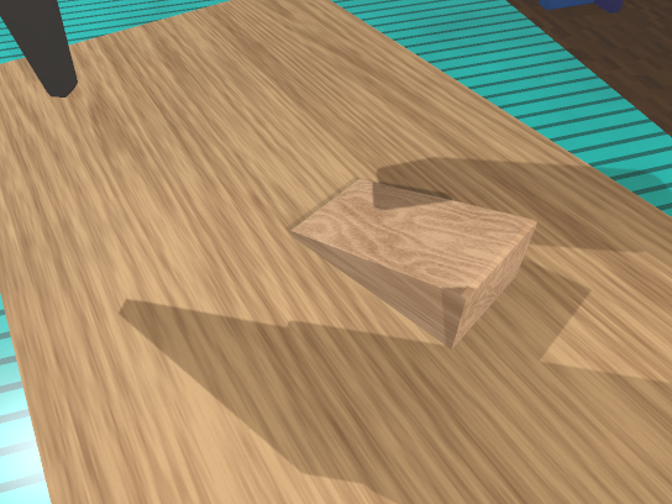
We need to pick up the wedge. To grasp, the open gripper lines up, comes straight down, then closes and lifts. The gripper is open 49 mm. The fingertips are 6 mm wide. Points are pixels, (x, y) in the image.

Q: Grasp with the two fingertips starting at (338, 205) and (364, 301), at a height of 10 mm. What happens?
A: It slips out of the fingers as they lift.
